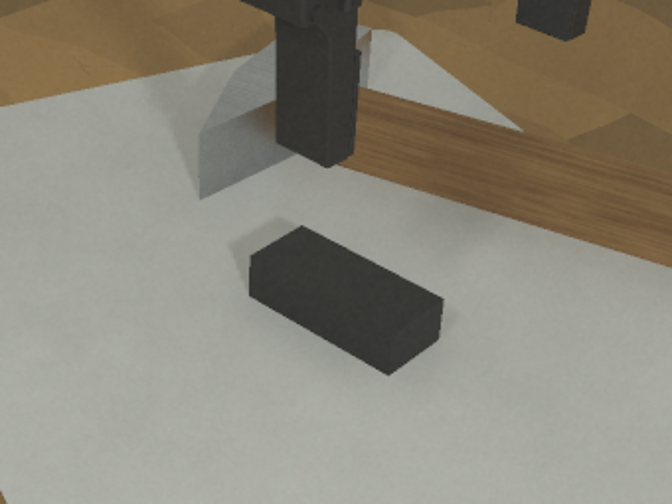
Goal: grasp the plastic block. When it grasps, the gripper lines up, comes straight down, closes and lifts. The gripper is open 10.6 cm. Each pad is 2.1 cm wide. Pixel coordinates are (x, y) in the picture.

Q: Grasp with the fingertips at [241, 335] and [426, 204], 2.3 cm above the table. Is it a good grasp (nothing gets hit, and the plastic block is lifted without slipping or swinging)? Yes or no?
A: No
